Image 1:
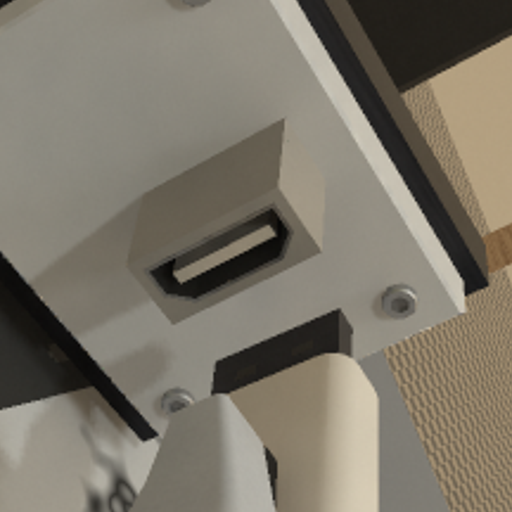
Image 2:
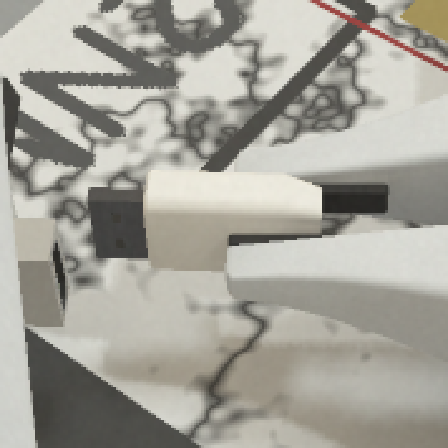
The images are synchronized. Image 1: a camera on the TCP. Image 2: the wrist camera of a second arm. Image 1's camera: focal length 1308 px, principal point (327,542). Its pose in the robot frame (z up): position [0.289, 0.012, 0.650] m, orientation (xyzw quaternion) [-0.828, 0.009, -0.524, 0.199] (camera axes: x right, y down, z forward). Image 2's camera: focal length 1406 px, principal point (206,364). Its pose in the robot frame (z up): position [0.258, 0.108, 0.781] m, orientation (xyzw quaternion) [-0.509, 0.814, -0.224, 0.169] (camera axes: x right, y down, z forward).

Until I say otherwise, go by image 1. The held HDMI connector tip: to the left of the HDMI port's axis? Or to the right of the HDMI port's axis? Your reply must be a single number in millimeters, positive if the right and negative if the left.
+7
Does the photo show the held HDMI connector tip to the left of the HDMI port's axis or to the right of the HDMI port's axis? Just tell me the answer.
Right
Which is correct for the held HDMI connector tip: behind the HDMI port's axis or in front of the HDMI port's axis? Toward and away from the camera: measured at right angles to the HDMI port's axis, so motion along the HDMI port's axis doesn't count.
Behind
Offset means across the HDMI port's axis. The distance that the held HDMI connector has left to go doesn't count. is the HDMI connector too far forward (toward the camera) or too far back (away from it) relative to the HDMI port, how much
too far back, 7 mm
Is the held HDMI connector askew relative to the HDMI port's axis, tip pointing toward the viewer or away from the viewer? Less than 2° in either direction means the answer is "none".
none
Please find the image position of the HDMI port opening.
(223,259)
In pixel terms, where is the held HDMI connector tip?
(287,350)
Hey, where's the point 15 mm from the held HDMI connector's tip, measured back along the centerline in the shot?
(280,449)
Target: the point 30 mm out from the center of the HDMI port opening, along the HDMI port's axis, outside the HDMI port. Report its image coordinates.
(193,464)
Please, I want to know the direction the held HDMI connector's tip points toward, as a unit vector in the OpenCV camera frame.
[0.03, -0.71, 0.71]
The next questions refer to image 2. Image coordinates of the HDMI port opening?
(59,274)
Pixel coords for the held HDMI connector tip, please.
(93,219)
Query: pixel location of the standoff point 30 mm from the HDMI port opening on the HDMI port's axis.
(250,280)
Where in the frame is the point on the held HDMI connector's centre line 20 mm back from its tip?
(218,222)
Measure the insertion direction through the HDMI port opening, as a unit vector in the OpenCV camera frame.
[-1.00, -0.04, 0.08]
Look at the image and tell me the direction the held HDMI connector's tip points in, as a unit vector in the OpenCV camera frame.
[-1.00, -0.04, 0.08]
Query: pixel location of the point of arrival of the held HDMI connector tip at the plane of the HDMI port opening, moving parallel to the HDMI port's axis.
(66,218)
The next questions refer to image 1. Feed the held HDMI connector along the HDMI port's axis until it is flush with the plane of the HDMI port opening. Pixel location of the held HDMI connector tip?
(289,324)
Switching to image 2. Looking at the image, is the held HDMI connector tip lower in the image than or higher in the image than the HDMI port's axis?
Higher
